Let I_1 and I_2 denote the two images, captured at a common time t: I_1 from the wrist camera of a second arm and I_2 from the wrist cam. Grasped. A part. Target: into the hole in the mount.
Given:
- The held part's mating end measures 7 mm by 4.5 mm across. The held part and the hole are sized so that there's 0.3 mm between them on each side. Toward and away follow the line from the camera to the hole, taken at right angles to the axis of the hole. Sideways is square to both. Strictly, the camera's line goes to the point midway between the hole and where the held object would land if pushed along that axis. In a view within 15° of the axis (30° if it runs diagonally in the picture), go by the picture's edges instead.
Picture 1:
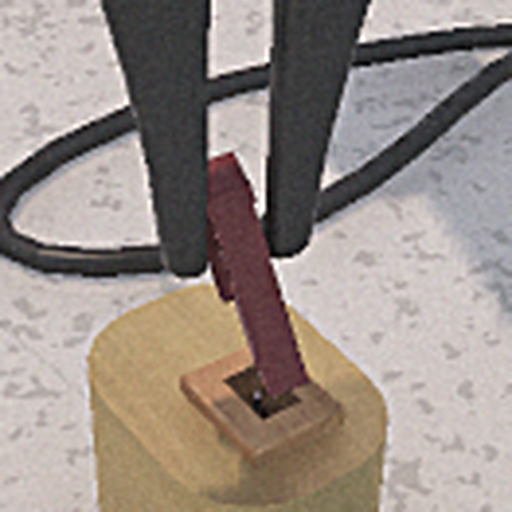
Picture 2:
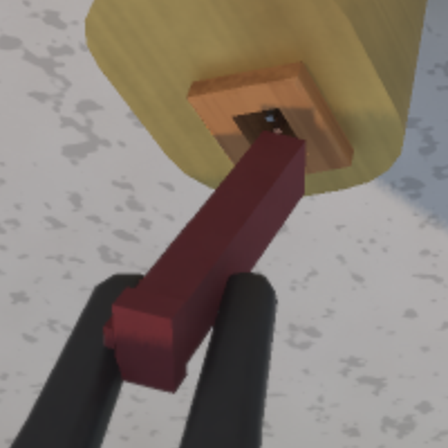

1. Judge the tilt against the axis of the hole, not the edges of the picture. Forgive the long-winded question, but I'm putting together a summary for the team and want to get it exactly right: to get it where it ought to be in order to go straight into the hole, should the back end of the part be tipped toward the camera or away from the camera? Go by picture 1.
Toward
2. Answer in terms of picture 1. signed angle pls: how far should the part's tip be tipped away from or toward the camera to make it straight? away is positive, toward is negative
+8°
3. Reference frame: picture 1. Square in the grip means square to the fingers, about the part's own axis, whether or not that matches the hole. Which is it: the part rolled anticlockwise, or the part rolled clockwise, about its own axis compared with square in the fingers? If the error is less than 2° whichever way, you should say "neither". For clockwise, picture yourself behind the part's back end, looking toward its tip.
clockwise
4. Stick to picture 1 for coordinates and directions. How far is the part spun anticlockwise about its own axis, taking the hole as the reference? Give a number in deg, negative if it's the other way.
-21
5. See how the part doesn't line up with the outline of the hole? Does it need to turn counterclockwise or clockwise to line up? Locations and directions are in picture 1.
counterclockwise
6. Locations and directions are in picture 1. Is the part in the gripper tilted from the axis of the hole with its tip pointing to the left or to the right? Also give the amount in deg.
16° right
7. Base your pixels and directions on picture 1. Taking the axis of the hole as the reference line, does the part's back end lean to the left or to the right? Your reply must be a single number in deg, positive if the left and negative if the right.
16
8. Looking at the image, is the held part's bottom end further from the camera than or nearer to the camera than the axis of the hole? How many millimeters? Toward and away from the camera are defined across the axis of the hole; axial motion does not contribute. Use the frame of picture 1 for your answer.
0.1 mm nearer
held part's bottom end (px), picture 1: (282, 375)
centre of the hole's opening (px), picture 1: (262, 390)
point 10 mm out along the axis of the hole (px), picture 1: (263, 321)
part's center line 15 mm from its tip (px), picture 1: (245, 260)
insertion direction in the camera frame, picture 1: [-0.02, 0.73, 0.69]
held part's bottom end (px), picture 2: (285, 160)
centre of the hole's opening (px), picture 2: (270, 136)
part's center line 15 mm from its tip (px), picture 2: (209, 262)
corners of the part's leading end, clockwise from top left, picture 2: (265, 128), (307, 138), (305, 192), (264, 182)
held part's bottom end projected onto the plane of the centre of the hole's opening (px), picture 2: (290, 142)
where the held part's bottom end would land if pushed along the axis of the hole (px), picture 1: (281, 392)
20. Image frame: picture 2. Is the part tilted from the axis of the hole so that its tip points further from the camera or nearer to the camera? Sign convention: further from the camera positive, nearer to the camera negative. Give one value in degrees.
9
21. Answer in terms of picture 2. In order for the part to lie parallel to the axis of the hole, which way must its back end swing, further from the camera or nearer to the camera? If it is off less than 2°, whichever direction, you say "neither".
further
